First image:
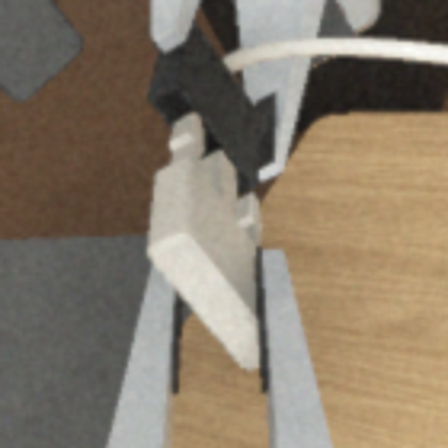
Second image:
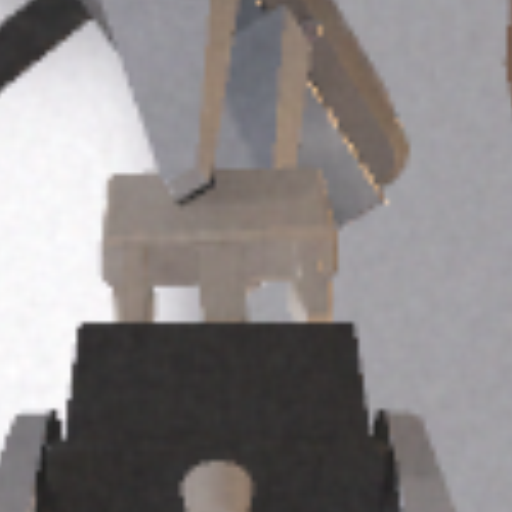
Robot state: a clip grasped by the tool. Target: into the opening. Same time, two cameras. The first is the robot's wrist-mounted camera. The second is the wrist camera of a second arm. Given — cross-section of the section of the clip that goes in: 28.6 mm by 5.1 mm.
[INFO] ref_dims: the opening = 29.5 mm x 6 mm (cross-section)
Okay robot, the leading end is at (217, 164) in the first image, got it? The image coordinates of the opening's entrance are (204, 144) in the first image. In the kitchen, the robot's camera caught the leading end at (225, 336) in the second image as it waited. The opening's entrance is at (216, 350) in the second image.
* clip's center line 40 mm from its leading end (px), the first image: (217, 293)
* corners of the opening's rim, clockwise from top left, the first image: (153, 100), (177, 88), (252, 186), (229, 196)
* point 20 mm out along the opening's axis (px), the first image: (195, 205)
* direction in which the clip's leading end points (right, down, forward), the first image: [-0.01, -0.60, 0.80]
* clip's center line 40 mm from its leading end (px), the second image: (215, 204)
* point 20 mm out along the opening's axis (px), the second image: (215, 259)
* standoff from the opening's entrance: 7.7 mm
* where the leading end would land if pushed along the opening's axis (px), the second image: (226, 374)
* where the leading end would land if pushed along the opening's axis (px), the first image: (220, 142)
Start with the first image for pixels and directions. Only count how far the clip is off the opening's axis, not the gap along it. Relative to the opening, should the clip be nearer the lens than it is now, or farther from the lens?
Farther
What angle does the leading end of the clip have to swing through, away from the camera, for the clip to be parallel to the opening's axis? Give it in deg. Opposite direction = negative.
-5
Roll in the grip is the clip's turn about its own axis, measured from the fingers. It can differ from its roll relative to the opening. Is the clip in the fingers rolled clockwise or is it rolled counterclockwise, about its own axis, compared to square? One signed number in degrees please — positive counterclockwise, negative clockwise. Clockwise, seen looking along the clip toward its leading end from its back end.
31
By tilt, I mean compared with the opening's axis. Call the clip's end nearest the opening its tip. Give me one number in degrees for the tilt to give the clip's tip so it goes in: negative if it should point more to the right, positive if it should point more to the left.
-4°
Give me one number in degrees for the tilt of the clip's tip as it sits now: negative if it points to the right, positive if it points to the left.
+4°
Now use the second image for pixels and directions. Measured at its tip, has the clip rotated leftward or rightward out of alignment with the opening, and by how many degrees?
Rightward, 2°
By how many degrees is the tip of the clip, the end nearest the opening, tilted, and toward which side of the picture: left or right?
2° to the right
